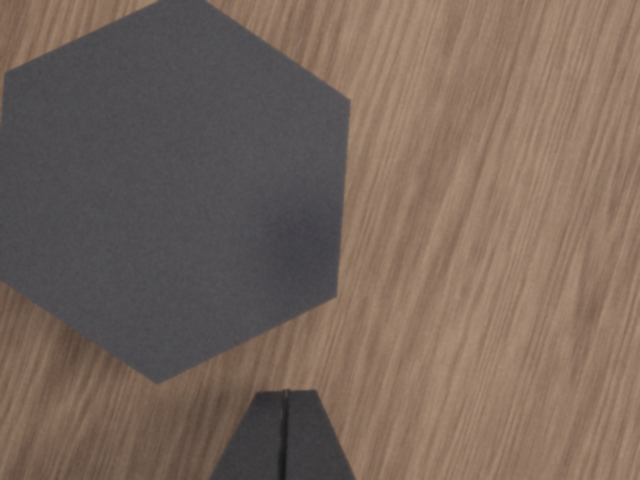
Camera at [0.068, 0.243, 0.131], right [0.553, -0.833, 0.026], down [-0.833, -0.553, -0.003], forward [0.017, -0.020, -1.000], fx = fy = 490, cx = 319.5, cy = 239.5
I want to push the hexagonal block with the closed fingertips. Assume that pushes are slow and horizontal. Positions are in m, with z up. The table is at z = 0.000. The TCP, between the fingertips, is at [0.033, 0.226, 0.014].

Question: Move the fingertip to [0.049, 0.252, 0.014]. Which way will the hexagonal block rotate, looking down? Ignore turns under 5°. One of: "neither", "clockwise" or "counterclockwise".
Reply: neither
